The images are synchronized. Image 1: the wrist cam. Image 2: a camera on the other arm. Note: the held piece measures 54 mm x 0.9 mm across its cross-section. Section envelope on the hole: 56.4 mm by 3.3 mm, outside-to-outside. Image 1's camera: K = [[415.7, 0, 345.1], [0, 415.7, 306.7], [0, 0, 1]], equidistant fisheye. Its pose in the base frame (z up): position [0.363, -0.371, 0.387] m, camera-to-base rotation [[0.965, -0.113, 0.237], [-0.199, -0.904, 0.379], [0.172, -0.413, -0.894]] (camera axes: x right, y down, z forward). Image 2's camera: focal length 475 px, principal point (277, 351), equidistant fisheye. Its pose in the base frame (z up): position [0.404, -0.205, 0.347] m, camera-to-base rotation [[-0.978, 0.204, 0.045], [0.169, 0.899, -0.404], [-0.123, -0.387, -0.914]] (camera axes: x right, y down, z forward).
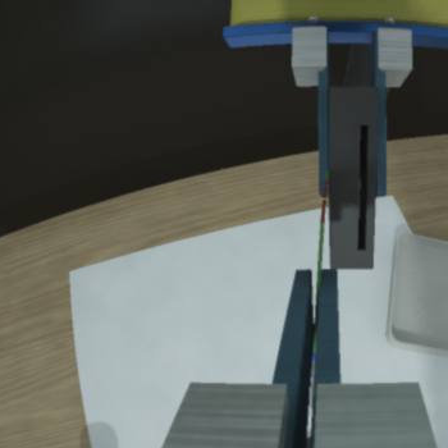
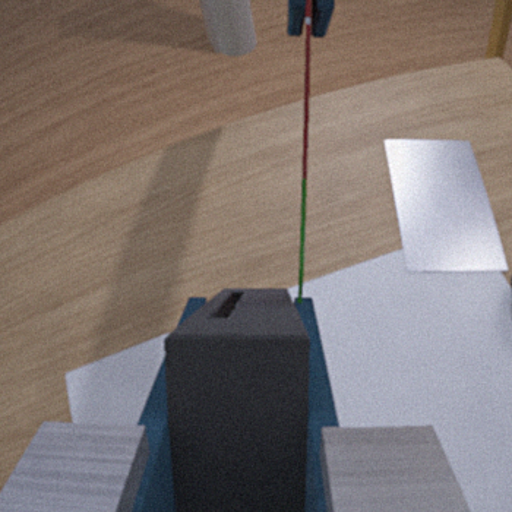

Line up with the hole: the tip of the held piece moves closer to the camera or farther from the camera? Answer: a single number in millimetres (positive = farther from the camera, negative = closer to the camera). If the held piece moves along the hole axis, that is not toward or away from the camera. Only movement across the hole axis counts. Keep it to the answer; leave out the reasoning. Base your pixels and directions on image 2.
-17.9
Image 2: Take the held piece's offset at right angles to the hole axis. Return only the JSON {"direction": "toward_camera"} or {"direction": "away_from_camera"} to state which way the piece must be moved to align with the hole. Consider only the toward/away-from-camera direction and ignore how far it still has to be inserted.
{"direction": "toward_camera"}
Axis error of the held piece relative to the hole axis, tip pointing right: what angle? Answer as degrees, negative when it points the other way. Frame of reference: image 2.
-1
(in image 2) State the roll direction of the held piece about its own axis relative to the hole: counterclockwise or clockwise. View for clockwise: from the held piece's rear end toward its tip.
Clockwise
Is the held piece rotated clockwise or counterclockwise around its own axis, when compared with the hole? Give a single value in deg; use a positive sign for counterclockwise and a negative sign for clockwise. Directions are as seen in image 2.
-4
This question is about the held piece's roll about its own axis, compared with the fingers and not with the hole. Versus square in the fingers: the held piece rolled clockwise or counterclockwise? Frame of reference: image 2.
Clockwise
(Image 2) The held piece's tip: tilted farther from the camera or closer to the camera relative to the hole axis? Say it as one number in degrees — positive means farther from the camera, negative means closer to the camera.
4
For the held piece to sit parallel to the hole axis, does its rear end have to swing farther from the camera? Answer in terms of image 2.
Yes
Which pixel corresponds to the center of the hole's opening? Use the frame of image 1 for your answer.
(362, 190)
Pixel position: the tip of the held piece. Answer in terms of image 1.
(323, 230)
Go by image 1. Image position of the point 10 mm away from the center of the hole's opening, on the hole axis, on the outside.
(365, 196)
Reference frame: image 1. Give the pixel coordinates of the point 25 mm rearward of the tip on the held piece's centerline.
(321, 248)
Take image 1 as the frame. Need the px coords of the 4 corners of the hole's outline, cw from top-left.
(360, 125), (368, 125), (365, 249), (358, 250)
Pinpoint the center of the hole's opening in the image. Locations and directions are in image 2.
(231, 300)
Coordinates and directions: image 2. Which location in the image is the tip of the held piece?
(301, 286)
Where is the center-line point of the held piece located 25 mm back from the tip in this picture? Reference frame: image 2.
(304, 192)
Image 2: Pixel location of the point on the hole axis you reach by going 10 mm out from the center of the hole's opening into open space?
(231, 257)
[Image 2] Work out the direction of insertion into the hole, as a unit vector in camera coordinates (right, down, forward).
[-0.01, 0.98, 0.21]
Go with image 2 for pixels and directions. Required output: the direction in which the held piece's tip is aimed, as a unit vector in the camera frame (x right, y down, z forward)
[-0.03, 0.96, 0.28]
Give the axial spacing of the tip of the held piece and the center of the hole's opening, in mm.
2.1
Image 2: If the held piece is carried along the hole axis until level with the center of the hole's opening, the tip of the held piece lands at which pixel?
(301, 293)
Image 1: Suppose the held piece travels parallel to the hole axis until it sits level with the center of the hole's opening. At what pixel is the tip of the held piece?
(323, 229)
